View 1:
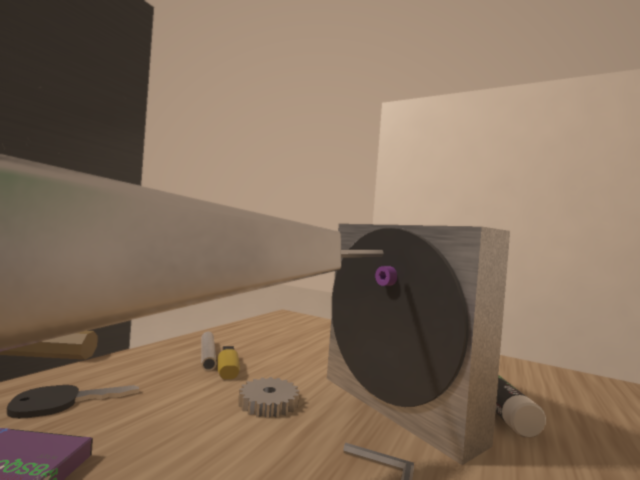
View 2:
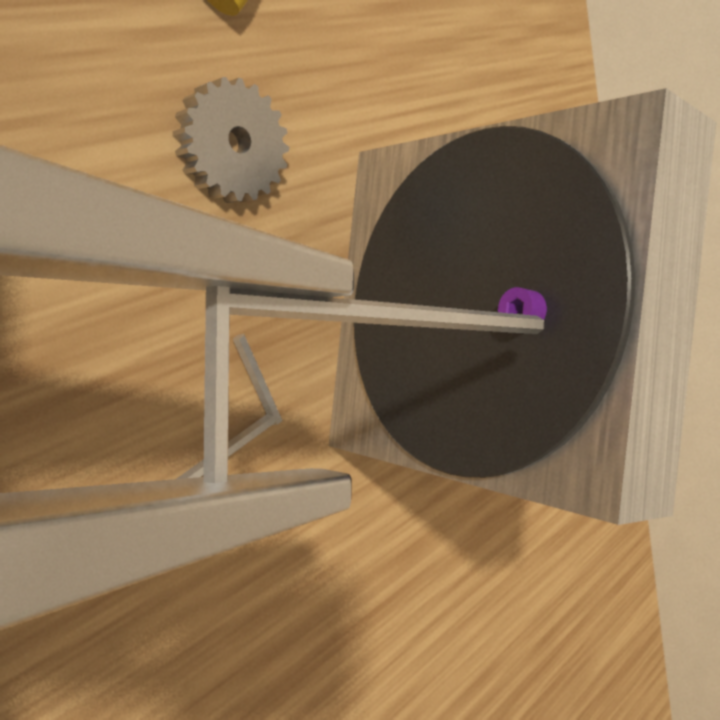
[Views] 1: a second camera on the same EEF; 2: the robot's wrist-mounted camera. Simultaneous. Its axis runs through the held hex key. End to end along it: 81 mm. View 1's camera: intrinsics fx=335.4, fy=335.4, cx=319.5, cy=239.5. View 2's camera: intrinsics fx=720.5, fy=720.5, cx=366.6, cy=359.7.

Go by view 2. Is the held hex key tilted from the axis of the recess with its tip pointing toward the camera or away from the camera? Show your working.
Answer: If it were straight, the held hex key would be seen about 35° from end-on
It's seen about 37° from end-on
Its back end leans 37 - 35 = 2° away from the camera, so its tip points toward the camera
=> Toward
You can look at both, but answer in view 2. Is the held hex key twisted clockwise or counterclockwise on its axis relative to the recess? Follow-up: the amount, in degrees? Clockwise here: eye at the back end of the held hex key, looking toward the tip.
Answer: 5 degrees counterclockwise
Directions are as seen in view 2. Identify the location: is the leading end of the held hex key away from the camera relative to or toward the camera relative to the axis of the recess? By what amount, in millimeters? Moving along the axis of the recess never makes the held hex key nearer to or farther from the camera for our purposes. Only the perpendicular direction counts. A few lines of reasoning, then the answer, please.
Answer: View 2: tip at (537, 325), recess at (514, 308)
View 1: tip at (380, 253), recess at (382, 276)
Let g be the gap along the axis, d the offset away from view 2's camera, and s the offset downward in view 2
s ≈ 2.9 mm
In view 2 it looks -5.8 mm out along the axis: 0.61 g + 0.79 d - 0.01 s = -5.8
In view 1 it looks -11.5 mm across the axis (down is positive): 0.97 d + 0.26 s = -11.5
Solving: g = 6.9 mm, d = -12.6 mm
=> 12.6 mm toward
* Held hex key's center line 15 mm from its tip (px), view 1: (360, 253)
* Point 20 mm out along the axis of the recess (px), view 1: (354, 276)
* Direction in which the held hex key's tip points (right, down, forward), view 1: [0.77, 0.02, 0.63]
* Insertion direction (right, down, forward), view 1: [0.80, 0.06, 0.59]
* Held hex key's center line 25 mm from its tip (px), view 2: (460, 319)
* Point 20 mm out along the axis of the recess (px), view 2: (460, 297)
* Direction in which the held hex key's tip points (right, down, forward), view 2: [0.77, 0.02, 0.63]
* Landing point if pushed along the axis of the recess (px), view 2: (555, 328)
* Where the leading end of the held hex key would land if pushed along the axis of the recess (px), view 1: (390, 253)
